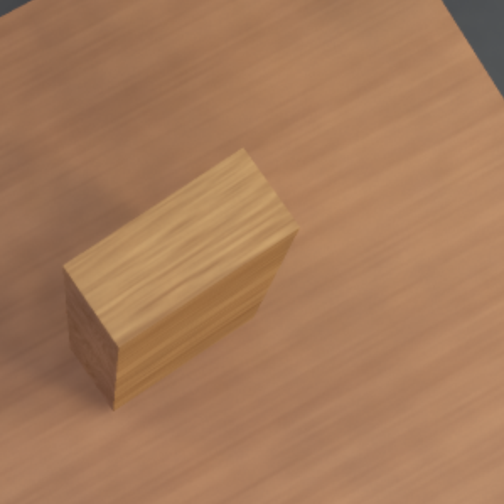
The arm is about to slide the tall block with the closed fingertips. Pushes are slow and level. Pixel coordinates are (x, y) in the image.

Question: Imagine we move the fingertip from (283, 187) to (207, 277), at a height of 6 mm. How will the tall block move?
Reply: It slides along with almost no turn.
